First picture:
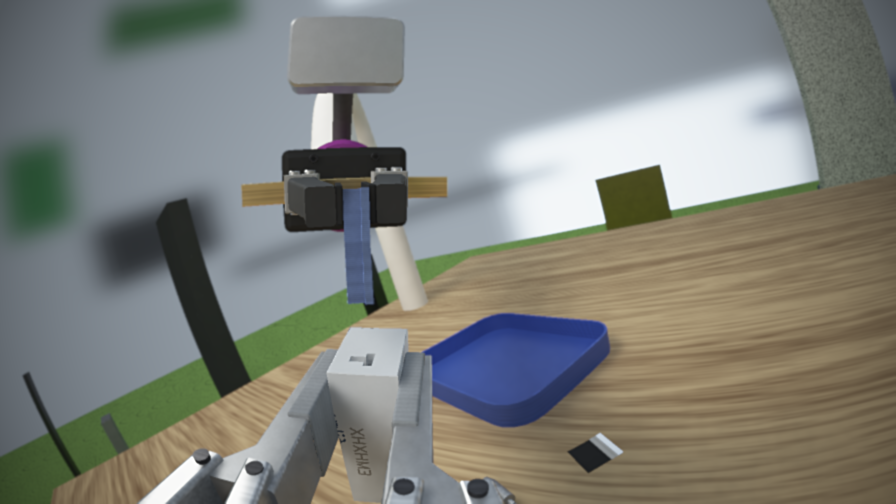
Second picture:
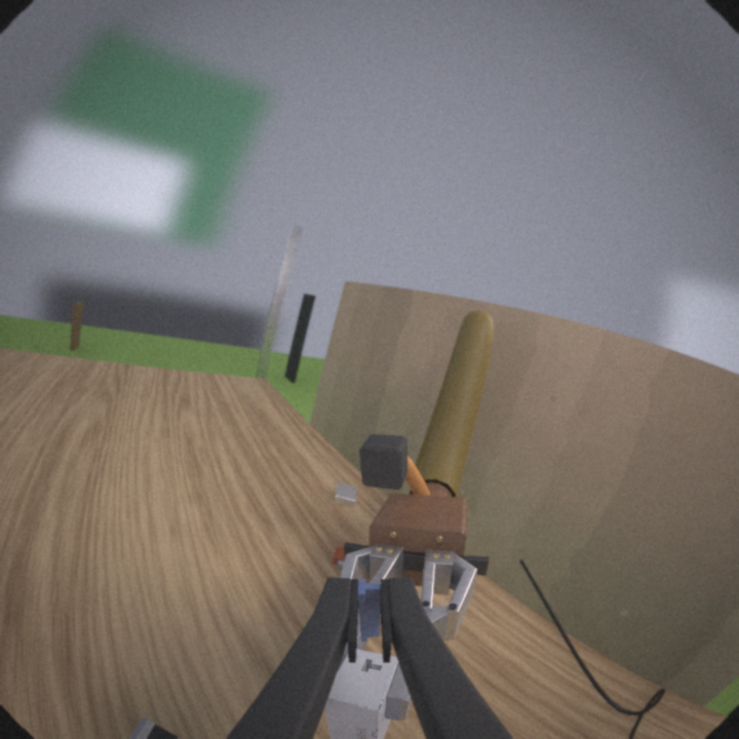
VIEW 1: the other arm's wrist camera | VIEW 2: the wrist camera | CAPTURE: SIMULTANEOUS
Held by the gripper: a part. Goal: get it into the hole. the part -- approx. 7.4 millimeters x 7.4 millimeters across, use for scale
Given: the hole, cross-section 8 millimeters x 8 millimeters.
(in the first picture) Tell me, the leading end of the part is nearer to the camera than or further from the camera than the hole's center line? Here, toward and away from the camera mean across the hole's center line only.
nearer
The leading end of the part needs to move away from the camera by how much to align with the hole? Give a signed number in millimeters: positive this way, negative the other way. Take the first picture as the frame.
+2.3
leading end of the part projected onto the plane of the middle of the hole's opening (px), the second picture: (370, 662)
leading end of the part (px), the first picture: (360, 302)
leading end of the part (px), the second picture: (370, 634)
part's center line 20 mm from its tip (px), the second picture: (369, 608)
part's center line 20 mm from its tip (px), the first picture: (356, 234)
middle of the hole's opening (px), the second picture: (372, 666)
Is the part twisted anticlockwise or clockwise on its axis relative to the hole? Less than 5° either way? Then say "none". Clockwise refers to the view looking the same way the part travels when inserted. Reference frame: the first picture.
anticlockwise
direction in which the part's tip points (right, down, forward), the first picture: [0.03, 1.00, 0.06]
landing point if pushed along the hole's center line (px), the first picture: (365, 362)
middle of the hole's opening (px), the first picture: (361, 359)
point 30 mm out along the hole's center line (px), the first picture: (353, 270)
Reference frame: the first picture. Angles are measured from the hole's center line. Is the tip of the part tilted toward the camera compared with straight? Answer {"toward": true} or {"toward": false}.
{"toward": true}
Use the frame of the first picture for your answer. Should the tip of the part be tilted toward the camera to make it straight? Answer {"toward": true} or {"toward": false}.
{"toward": false}
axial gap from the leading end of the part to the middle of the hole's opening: 20.9 mm
